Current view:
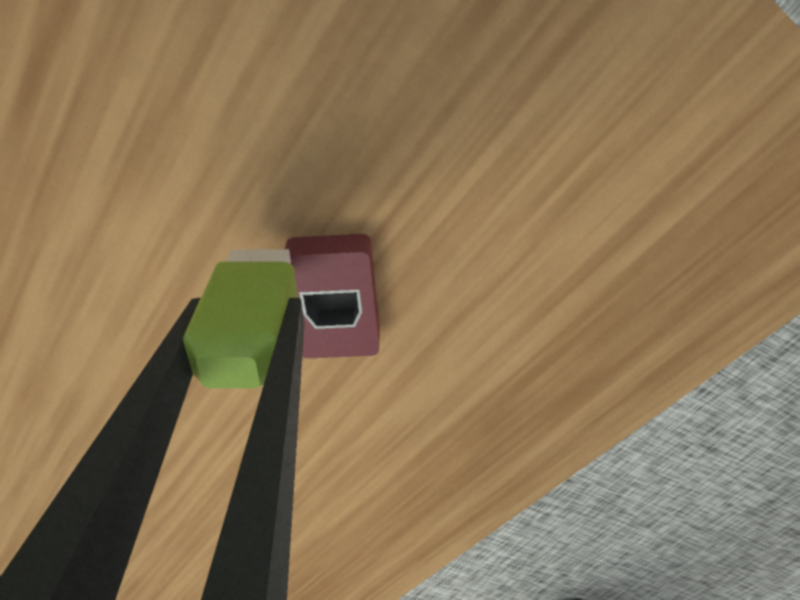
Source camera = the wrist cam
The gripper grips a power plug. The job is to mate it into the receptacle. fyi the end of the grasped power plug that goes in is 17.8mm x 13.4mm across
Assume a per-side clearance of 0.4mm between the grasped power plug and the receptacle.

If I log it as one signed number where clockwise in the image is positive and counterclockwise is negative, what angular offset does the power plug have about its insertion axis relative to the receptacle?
3°

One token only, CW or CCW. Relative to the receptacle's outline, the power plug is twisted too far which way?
CW

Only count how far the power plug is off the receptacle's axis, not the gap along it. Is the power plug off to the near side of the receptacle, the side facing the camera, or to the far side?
near

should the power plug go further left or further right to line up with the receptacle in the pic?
further right
